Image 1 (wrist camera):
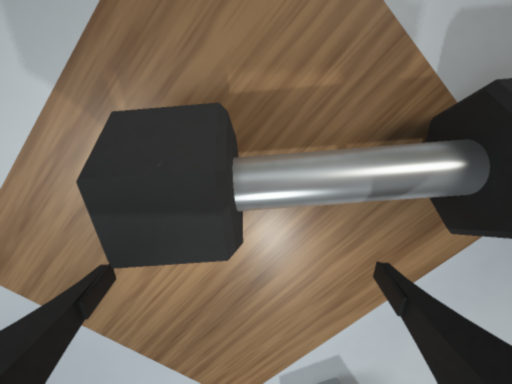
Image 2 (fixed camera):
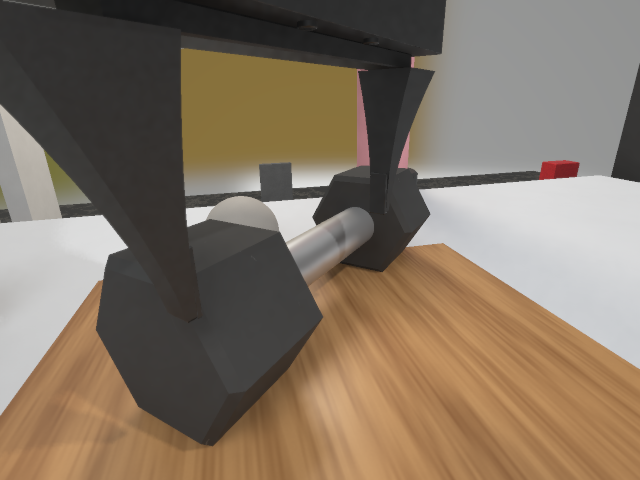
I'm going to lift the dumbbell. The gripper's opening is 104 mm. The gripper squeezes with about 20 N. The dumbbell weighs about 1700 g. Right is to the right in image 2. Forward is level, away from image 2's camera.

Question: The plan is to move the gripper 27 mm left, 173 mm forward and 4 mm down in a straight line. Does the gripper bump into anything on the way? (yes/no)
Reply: yes
